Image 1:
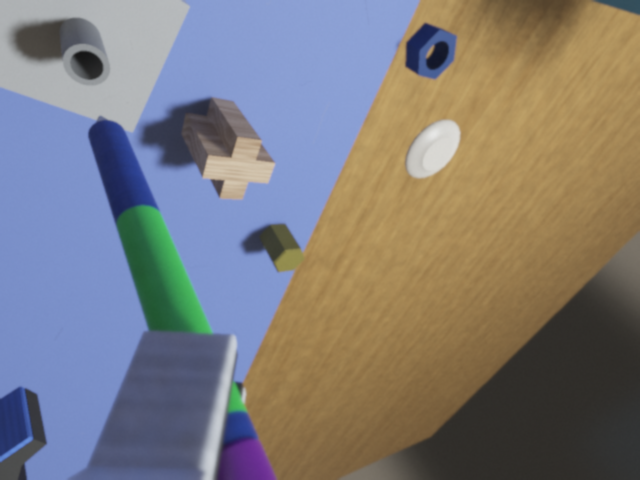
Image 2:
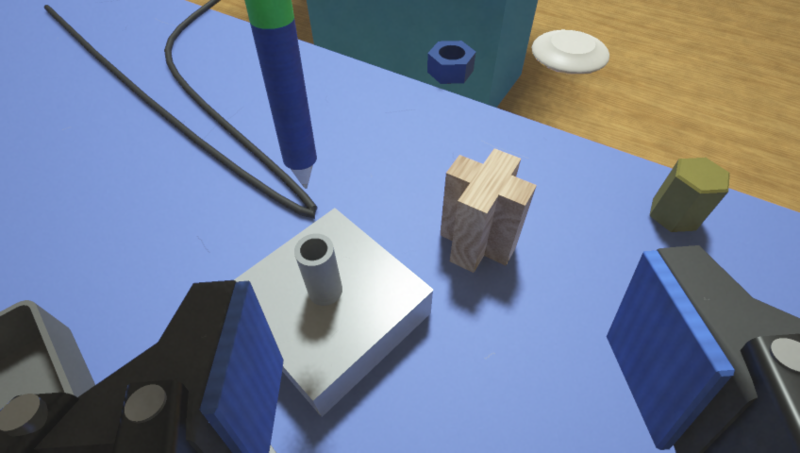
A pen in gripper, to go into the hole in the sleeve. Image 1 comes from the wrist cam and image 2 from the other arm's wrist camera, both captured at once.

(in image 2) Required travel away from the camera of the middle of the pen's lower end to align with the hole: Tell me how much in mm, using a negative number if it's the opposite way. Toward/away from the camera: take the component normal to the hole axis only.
1.4

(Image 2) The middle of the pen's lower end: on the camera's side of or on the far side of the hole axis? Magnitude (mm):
camera's side, 1.4 mm

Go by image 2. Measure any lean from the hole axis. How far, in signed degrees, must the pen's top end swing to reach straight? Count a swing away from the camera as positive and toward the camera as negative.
-3°

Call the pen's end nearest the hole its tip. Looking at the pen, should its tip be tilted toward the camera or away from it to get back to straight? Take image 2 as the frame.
away

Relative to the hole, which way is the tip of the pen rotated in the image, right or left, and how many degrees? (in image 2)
Left, 2 degrees

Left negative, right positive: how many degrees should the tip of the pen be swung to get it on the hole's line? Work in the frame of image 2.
2°
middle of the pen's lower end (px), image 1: [100, 116]
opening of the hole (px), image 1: [87, 65]
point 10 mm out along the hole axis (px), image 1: [89, 75]
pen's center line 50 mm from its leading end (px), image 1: [132, 202]
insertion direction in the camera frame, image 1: [-0.45, -0.63, 0.63]
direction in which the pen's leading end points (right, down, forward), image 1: [-0.50, -0.63, 0.60]
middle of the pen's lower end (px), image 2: [305, 187]
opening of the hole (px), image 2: [313, 249]
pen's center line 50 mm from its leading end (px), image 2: [278, 52]
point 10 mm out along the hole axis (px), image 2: [309, 234]
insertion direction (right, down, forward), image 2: [0.01, 0.61, 0.79]
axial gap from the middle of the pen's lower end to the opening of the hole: 38.0 mm
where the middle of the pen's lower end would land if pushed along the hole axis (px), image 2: [321, 249]
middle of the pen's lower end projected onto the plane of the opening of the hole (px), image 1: [90, 73]

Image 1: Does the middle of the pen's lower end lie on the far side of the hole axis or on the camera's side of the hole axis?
far side

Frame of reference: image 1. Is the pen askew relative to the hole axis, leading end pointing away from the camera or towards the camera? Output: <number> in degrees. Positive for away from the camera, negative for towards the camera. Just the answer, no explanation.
0
